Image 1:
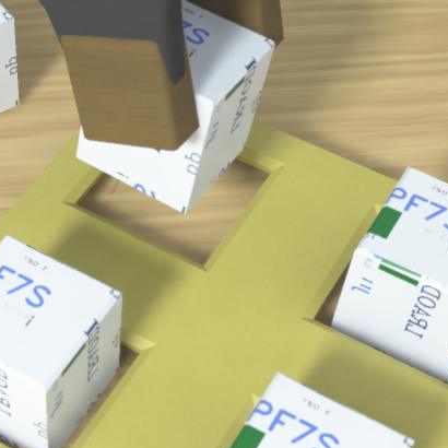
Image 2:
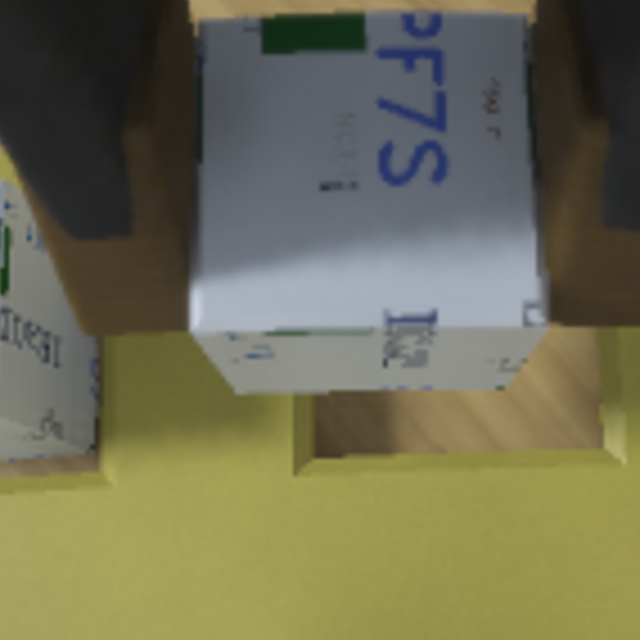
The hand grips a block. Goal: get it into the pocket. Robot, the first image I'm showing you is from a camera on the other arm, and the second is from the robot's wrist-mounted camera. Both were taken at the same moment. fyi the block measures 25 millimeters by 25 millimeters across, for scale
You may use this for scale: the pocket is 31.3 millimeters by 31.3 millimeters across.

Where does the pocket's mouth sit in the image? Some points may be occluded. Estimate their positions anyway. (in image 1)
(175, 182)
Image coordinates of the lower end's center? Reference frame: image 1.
(161, 155)
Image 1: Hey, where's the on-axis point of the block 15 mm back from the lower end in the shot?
(174, 96)
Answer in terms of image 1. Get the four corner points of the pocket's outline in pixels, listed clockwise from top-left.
(149, 111), (273, 166), (204, 261), (74, 199)
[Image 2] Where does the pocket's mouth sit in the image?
(451, 307)
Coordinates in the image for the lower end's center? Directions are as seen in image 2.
(368, 264)
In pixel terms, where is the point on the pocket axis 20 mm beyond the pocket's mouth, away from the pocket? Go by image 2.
(436, 243)
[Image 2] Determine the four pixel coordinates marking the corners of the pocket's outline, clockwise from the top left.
(306, 185), (586, 168), (605, 446), (311, 456)
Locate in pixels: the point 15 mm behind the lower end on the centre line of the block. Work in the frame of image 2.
(367, 212)
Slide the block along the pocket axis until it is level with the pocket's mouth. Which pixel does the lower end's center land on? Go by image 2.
(387, 307)
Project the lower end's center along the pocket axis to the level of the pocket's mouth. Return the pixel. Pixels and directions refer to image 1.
(157, 202)
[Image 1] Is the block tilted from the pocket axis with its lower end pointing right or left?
Left
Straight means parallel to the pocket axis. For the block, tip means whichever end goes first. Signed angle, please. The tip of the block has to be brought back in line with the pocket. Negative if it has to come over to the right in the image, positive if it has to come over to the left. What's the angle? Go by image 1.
-6.0°
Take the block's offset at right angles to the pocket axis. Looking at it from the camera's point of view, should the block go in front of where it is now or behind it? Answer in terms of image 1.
behind
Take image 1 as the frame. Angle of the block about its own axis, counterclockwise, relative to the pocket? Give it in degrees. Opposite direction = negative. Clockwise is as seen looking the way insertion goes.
-0.6
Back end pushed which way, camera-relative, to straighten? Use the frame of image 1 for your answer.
Toward the camera.
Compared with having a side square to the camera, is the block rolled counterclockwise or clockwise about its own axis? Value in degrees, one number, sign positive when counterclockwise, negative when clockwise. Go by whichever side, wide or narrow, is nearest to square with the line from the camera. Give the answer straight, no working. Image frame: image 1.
-21.8
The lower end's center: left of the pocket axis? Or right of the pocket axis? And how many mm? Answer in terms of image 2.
7 mm left
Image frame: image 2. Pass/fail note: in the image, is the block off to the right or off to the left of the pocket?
Off to the left
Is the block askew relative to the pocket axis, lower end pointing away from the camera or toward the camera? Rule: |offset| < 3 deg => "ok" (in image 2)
Away
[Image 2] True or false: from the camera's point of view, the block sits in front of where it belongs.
False
